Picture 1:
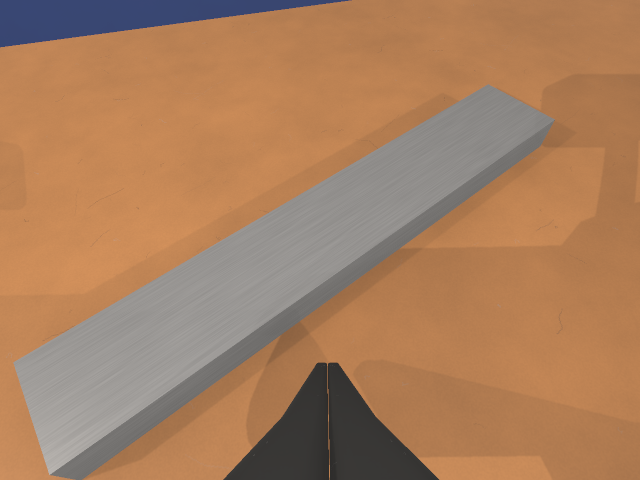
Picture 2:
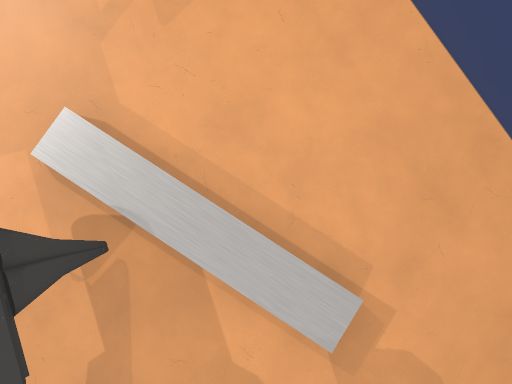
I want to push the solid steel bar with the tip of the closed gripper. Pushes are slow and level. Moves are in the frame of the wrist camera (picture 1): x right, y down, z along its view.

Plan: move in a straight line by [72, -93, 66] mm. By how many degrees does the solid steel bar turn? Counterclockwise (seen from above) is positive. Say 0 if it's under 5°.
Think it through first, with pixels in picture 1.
The push goes from [327, 368] to [461, 152].
In picture 1, it goes mostly up.
The center of mass is at [340, 228]. Projected to the push's height, it's at [340, 223].
The push's line passes right of the center of mass.
Pushing up, right of the center of mass, turns it counterclockwise.
Answer: 7

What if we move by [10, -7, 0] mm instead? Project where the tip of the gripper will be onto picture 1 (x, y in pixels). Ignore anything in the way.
[353, 347]

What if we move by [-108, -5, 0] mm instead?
[28, 355]

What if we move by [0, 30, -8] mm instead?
[328, 465]

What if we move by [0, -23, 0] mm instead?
[327, 306]

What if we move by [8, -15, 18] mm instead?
[345, 318]

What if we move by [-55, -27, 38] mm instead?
[205, 281]
